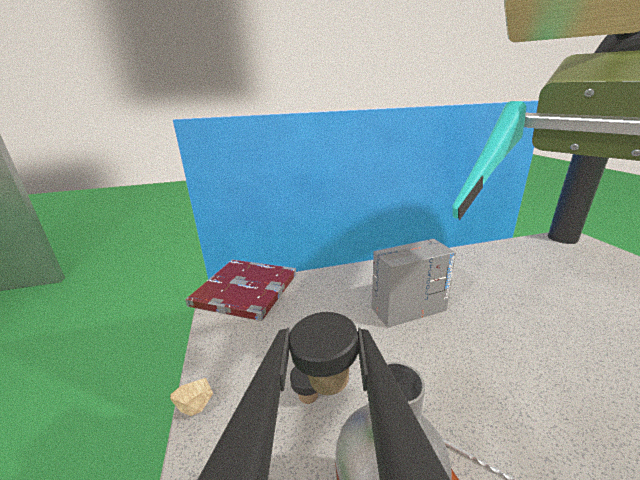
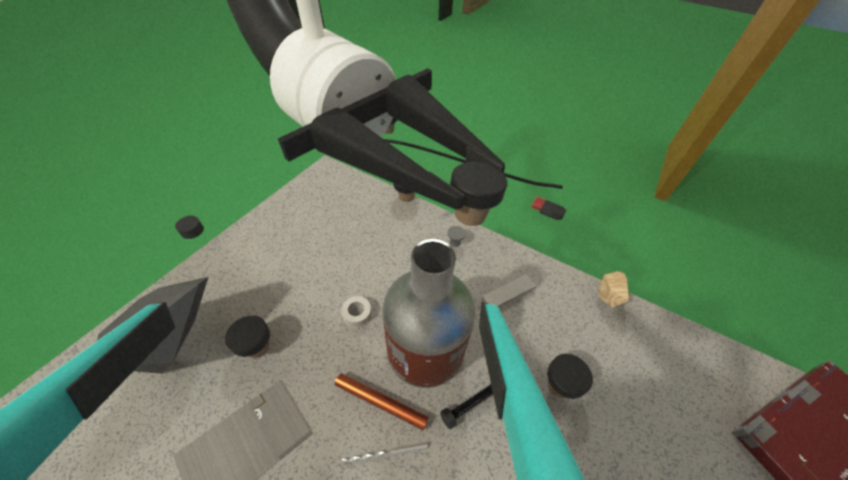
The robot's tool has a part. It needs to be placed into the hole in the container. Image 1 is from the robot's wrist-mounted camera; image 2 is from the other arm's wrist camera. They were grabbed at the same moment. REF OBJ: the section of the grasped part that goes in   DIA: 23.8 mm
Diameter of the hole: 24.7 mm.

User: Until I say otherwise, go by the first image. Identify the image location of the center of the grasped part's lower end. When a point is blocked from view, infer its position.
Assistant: (329, 378)
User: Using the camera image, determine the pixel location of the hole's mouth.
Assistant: (398, 381)
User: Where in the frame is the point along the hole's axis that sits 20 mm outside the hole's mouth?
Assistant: (401, 353)
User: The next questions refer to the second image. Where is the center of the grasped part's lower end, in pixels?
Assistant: (470, 215)
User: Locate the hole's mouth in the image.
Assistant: (433, 256)
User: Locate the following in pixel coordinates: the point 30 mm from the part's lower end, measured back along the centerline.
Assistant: (479, 177)
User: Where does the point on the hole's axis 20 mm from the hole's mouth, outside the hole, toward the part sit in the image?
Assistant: (435, 235)
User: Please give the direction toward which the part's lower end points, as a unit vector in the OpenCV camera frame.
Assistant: [-0.09, 0.69, 0.72]
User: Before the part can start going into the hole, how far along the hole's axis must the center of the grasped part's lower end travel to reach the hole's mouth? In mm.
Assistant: 7.7 mm
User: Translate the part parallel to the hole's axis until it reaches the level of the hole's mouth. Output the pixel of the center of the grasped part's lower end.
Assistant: (468, 223)
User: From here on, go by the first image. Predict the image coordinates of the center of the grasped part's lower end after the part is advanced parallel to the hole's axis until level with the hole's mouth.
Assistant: (330, 388)
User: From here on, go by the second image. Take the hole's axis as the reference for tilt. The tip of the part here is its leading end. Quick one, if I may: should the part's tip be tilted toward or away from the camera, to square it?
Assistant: Away
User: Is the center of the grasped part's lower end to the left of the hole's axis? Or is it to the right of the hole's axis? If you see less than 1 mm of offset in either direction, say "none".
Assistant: right
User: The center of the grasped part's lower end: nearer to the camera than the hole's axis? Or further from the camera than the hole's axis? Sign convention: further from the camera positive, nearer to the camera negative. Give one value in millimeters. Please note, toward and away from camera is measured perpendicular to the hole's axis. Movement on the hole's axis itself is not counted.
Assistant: 31.6
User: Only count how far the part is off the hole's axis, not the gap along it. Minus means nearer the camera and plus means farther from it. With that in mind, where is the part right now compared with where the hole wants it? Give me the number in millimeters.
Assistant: +31.6 mm
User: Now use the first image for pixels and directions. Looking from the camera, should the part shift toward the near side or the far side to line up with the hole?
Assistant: Far side
